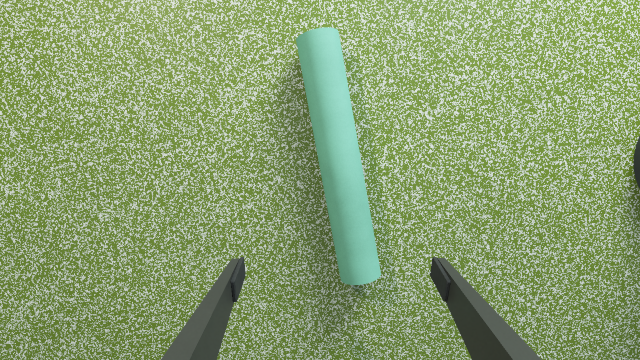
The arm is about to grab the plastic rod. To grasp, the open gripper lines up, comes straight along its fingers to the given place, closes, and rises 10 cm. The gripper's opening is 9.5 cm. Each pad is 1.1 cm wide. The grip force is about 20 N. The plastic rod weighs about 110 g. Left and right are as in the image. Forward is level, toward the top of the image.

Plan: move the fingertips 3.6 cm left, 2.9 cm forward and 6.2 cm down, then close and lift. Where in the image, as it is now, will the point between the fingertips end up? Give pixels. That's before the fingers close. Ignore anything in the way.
(280, 193)

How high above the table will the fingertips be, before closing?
2.2 cm

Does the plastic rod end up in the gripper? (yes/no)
no

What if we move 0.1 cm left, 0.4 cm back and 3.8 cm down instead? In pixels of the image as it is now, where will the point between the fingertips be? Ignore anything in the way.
(332, 250)

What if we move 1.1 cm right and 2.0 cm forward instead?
(360, 227)
